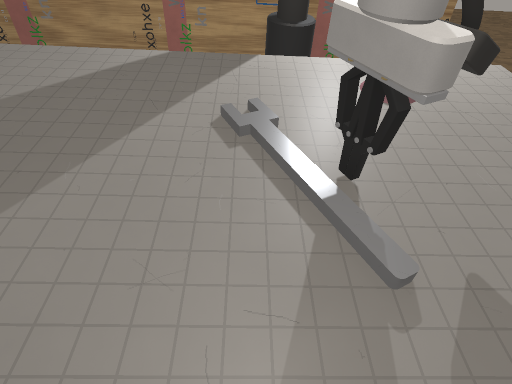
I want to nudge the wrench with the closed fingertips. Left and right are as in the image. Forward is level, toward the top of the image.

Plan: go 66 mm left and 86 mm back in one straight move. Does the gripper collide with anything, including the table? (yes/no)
yes
